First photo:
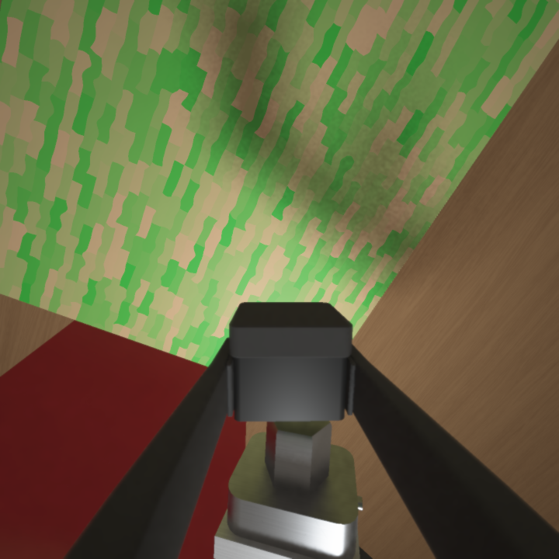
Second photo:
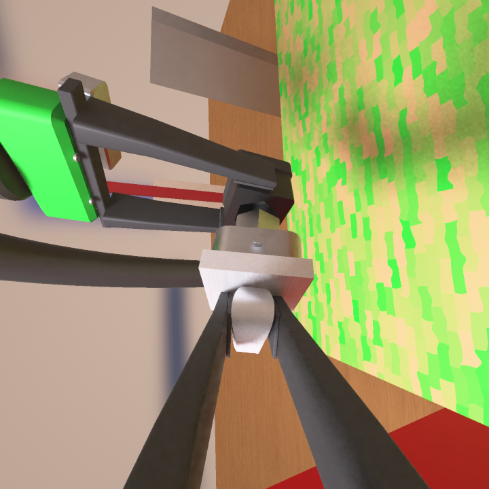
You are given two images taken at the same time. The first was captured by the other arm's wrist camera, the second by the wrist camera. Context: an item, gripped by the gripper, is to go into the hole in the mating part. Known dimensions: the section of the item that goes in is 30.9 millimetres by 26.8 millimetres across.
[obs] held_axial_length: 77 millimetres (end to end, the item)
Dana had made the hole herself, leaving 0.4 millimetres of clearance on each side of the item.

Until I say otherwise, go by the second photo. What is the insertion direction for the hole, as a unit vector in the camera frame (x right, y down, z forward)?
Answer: [0.01, -0.82, 0.57]
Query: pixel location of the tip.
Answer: [257, 223]
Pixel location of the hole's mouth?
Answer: [255, 216]
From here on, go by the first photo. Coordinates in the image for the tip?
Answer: [298, 416]
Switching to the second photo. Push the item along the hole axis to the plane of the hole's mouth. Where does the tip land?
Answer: [257, 210]
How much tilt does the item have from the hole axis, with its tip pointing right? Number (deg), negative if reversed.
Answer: +5
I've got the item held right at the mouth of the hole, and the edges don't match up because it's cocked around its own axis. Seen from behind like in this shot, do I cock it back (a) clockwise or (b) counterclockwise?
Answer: a
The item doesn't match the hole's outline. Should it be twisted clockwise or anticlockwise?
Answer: clockwise
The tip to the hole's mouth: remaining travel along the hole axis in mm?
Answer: 11 mm
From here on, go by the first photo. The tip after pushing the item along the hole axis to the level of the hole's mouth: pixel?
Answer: [299, 394]
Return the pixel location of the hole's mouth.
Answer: [286, 392]
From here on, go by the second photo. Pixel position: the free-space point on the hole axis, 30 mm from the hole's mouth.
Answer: [256, 251]
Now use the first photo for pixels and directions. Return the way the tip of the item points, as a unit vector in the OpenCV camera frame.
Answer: [0.05, -1.00, -0.06]
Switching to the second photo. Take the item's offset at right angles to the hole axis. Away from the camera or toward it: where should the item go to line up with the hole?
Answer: Away from it
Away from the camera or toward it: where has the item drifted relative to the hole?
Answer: Toward it
